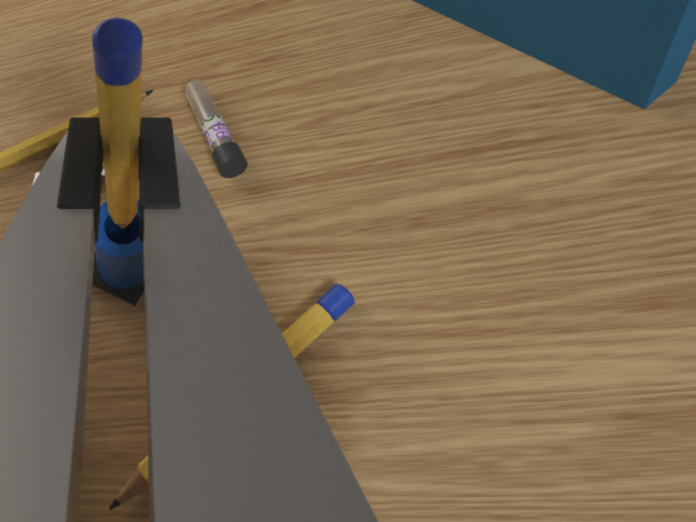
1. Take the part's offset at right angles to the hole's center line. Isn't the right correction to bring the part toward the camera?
No

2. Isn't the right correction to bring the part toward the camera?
No

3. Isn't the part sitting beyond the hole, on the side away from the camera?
No
